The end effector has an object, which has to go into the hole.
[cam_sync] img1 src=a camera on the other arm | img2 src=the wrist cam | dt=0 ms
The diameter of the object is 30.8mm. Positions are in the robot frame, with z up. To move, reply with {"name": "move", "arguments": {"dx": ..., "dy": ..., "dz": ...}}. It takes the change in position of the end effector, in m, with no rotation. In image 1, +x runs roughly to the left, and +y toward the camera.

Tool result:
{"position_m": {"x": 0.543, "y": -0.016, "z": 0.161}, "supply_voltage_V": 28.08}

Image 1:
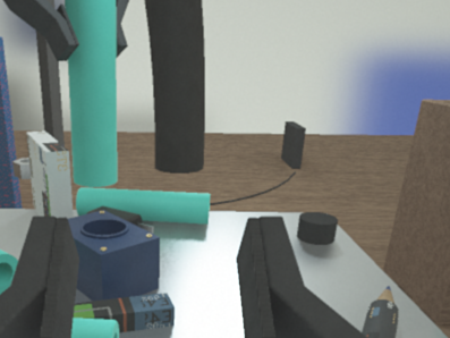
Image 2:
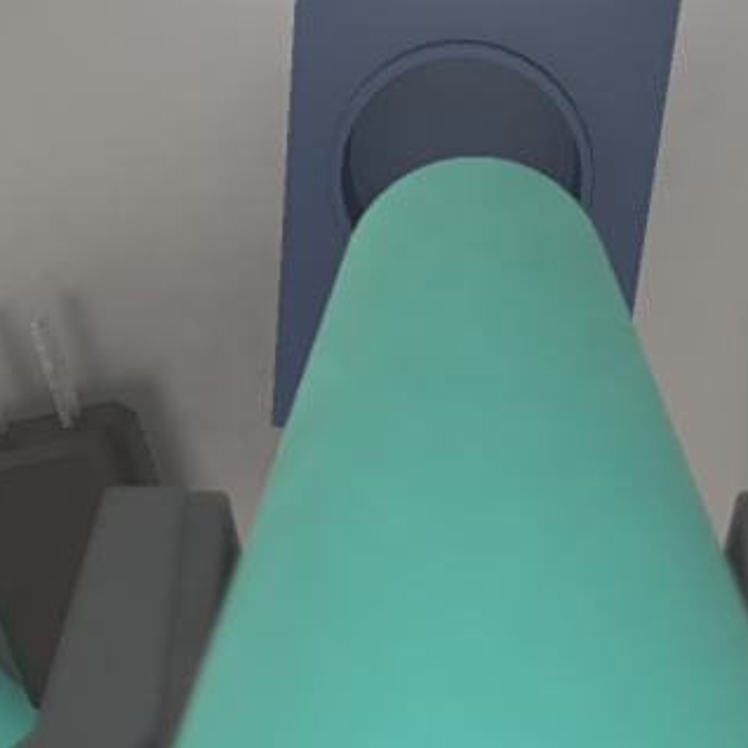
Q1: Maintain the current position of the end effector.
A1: {"name": "move", "arguments": {"dx": 0.000, "dy": 0.000, "dz": 0.000}}

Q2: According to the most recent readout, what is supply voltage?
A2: 28.08 V
